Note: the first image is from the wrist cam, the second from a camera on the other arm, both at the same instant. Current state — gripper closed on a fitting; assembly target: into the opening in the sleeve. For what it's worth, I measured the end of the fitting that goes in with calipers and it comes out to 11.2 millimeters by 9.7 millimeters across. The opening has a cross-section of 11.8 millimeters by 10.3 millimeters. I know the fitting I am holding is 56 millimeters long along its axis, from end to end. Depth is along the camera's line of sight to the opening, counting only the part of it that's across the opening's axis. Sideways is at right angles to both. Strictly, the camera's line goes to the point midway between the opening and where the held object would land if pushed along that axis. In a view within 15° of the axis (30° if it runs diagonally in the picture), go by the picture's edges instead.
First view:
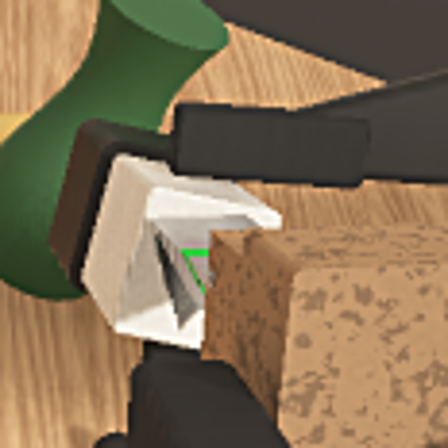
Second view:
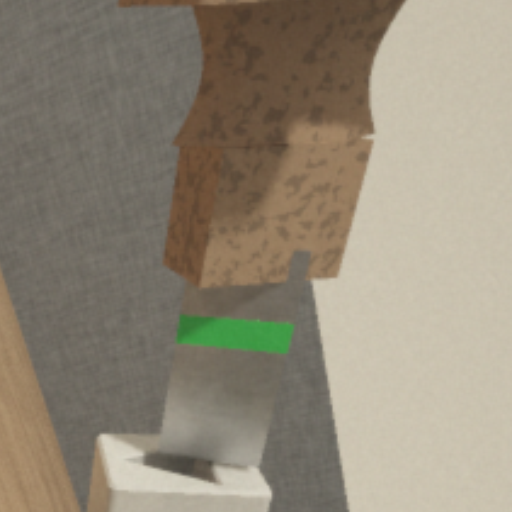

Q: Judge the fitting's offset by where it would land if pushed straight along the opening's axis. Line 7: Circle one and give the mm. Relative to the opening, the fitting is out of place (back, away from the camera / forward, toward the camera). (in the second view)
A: Back, away from the camera, 3 mm
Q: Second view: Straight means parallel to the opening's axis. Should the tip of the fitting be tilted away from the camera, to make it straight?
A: No
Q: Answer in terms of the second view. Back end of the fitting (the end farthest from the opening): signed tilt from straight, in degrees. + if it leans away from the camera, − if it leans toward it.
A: -2.9°
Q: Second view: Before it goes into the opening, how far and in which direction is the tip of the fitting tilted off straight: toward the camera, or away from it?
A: 2.9° away from the camera
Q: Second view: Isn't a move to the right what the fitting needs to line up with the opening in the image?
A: No
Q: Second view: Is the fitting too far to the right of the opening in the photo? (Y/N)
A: Y
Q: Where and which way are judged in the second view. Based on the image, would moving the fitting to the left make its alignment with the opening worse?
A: No
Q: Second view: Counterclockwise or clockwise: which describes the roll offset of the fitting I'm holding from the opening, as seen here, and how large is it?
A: Counterclockwise, 13.0°.
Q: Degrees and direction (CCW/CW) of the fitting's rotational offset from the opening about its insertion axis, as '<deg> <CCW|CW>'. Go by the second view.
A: 13.0 CCW
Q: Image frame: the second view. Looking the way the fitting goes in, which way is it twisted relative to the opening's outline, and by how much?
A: Counterclockwise, 13.0°
